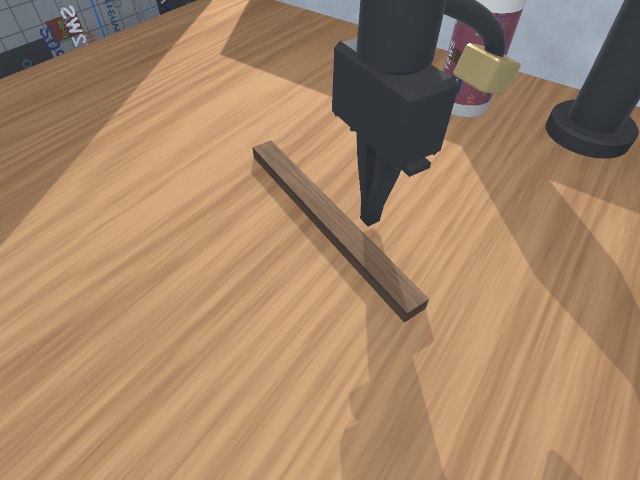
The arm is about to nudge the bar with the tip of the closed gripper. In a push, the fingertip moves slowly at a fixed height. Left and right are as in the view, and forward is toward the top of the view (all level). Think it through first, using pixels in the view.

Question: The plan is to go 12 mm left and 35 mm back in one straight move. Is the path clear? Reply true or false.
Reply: Path of the gripper's tip: [369, 219] to [359, 249]
Height above the table: 7 mm to 7 mm
After 16 mm, a finger hits the bar at [364, 234].
Answer: false
